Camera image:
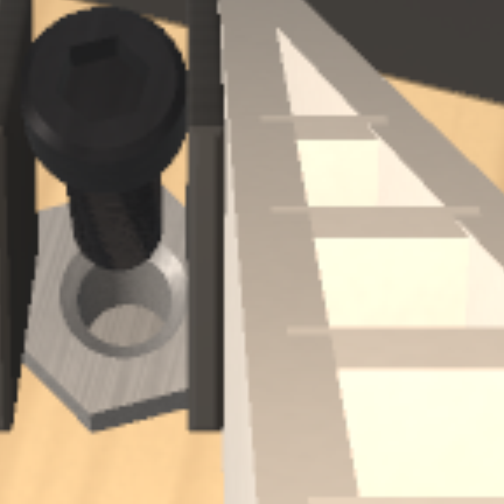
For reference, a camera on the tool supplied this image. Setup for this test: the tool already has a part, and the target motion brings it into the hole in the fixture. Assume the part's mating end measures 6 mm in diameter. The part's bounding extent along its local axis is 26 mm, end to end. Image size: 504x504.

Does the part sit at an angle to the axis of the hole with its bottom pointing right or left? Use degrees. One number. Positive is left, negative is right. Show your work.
Bottom at (118, 229)
20 mm back along its center line: (106, 117)
If it were straight, that would be at (109, 117)
The difference has a component of 2.4 px left
At about 17.51 px/mm, that's 2.4 / 17.51 = 0.1 mm
Its upper end leans asin(0.1 / 20) = 0° that way
Final answer: 0
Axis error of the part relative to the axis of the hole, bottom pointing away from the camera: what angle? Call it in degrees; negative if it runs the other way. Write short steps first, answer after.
If it were straight, the part would be seen about 19° from end-on
It's seen about 19° from end-on
Its upper end leans 19 - 19 = 0°
Final answer: 0
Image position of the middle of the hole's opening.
(124, 294)
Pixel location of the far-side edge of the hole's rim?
(120, 249)
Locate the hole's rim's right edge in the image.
(171, 290)
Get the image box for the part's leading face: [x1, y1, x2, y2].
[74, 188, 162, 271]
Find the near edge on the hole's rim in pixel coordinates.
(128, 340)
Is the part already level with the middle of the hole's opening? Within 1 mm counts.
No
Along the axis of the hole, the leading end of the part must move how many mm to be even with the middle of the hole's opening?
14.8 mm
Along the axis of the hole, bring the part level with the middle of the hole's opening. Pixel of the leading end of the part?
(124, 295)
